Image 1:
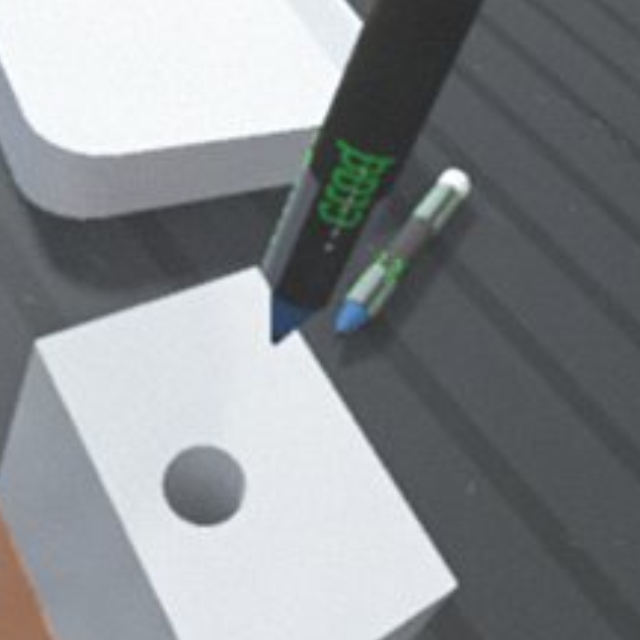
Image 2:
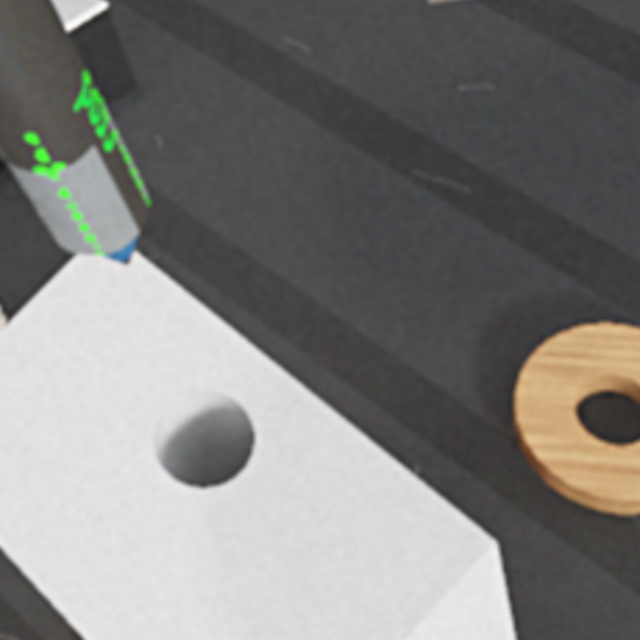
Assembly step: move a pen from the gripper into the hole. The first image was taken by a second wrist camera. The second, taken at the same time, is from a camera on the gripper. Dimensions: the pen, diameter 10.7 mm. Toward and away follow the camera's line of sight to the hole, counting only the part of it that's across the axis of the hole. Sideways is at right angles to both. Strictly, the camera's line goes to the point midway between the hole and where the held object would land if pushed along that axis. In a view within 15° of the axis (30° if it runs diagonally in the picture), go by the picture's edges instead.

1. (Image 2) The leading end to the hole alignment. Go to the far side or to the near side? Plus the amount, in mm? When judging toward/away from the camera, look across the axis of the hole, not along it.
3.2 mm to the near side
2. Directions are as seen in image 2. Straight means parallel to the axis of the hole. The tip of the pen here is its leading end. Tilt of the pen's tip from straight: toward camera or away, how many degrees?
Away, 3°
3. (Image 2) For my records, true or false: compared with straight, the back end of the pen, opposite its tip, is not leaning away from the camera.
True
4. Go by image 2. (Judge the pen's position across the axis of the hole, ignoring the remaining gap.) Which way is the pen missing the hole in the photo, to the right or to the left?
It's missing it to the right.
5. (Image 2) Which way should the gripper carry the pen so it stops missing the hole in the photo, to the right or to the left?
It should carry it to the left.
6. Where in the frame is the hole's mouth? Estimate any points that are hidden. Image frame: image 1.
(205, 484)
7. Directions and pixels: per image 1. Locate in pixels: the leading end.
(274, 343)
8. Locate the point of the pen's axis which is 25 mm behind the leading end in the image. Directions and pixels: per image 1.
(333, 211)
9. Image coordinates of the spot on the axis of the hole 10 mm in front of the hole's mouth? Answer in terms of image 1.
(221, 451)
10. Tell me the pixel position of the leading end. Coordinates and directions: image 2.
(126, 261)
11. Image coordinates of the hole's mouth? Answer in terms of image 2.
(203, 439)
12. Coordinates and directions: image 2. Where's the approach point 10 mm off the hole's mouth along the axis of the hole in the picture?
(187, 410)
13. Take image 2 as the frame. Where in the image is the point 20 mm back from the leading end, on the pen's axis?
(80, 179)
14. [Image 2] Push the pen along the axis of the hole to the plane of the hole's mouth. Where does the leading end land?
(208, 410)
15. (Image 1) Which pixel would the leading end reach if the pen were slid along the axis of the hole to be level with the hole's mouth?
(192, 506)
